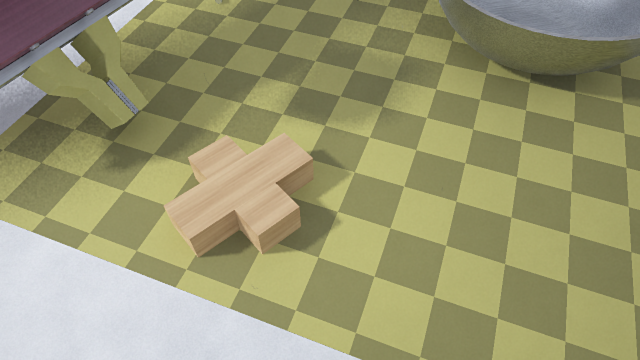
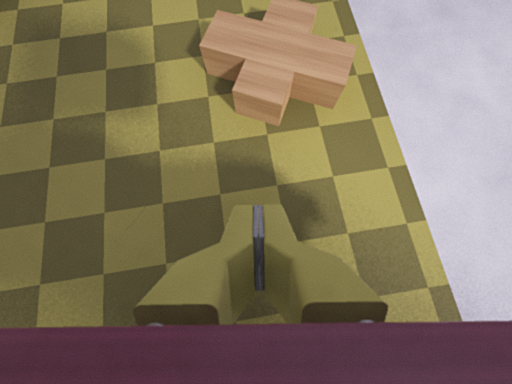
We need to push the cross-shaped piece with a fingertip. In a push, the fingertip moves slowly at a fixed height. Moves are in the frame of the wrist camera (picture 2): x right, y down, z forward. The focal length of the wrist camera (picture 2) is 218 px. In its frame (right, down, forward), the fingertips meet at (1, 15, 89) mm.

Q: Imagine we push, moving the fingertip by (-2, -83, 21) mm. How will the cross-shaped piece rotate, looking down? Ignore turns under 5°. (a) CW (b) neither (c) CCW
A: a

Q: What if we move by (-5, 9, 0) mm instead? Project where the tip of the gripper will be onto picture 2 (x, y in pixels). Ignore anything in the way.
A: (246, 251)

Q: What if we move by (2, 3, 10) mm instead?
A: (261, 231)

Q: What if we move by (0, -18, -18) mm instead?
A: (259, 182)
